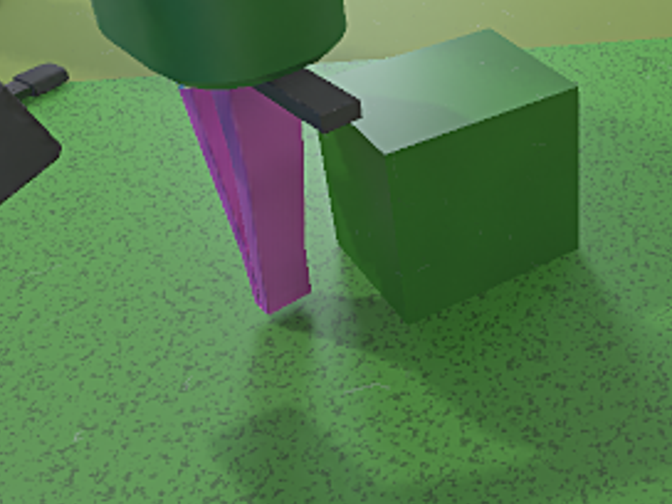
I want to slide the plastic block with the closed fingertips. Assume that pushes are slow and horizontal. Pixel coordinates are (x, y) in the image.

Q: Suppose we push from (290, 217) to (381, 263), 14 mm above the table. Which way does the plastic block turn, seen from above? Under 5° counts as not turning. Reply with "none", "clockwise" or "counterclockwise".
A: counterclockwise
